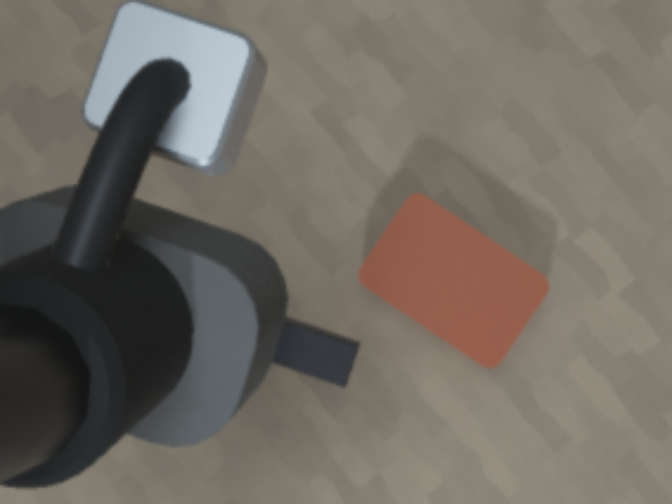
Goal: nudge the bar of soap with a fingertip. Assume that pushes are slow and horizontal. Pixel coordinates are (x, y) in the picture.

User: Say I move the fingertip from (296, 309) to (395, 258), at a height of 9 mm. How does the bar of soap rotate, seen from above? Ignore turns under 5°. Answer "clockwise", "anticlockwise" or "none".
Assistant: clockwise
